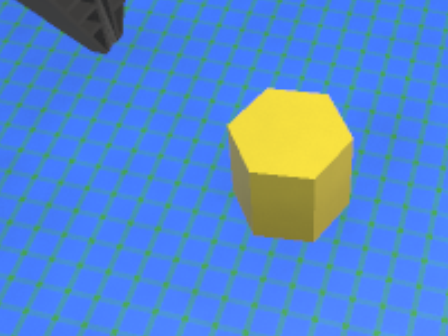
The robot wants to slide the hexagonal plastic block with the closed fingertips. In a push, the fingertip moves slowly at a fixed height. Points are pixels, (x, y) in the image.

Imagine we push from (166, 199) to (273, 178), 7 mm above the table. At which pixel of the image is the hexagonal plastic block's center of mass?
(290, 165)

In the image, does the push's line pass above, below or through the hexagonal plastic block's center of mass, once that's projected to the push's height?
Above it

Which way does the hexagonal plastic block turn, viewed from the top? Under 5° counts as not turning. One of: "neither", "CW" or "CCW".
CW
